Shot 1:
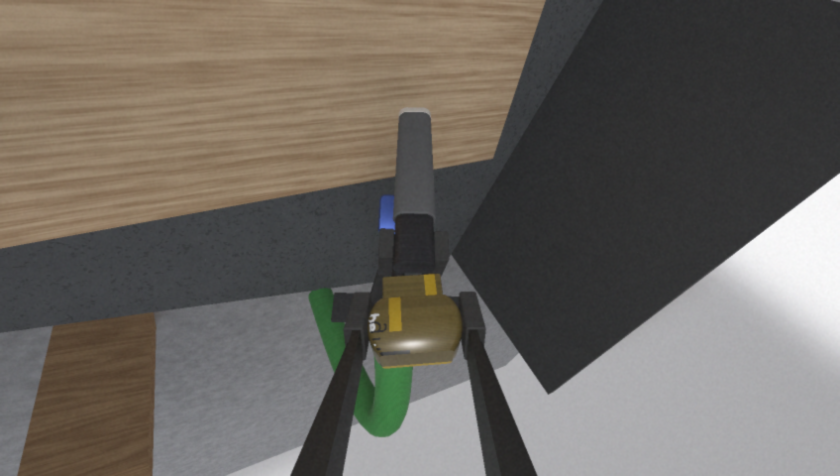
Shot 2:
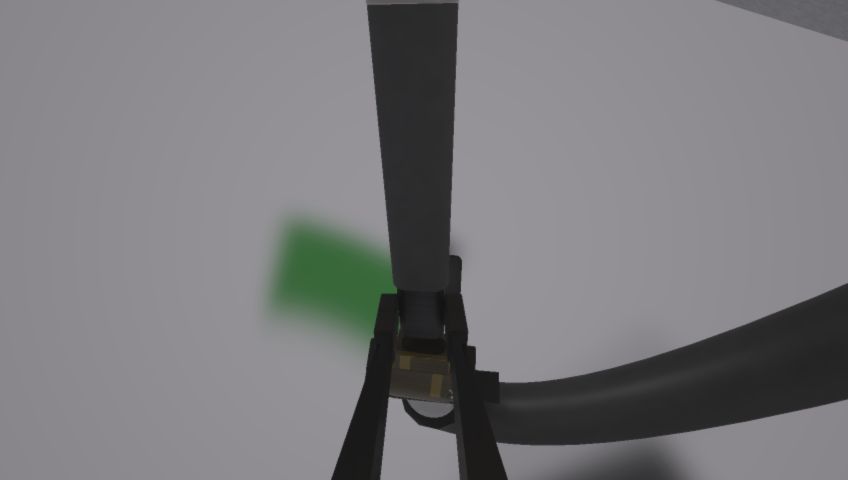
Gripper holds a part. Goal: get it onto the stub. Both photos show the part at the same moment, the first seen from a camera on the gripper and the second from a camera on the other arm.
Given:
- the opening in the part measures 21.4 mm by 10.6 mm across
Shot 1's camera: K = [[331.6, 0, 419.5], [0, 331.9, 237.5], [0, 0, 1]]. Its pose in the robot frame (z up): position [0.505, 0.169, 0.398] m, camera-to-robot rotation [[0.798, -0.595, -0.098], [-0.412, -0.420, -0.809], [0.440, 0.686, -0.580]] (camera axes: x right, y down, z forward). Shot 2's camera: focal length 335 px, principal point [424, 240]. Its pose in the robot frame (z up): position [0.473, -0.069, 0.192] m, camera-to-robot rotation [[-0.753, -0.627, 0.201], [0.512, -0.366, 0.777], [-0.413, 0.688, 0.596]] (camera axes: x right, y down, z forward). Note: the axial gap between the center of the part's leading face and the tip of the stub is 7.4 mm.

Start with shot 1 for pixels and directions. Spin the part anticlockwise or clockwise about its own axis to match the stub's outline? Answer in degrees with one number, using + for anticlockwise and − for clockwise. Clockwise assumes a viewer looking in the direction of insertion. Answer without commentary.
-0.9
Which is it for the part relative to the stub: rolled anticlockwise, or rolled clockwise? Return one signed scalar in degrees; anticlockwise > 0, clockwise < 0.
+0.9
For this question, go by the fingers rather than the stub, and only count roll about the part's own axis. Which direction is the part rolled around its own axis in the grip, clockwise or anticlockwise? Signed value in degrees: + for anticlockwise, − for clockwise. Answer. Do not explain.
0.0
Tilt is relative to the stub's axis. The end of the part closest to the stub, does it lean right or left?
It leans left.
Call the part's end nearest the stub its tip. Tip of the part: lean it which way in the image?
Right
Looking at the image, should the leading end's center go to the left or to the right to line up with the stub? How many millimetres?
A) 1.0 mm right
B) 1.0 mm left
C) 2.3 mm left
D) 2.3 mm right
A
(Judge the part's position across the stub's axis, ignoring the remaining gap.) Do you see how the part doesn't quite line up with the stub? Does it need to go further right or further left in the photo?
It needs to go further right.
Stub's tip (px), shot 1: [414, 267]
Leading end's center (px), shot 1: [411, 283]
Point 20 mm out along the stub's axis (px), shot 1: [413, 306]
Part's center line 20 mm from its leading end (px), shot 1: [414, 323]
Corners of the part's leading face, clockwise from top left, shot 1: [382, 276], [440, 273], [438, 289], [385, 293]
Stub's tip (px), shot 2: [422, 330]
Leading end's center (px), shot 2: [424, 343]
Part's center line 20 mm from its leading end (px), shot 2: [421, 368]
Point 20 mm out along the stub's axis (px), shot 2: [422, 356]
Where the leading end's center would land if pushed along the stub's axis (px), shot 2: [423, 333]
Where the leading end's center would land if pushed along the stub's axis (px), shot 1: [411, 270]
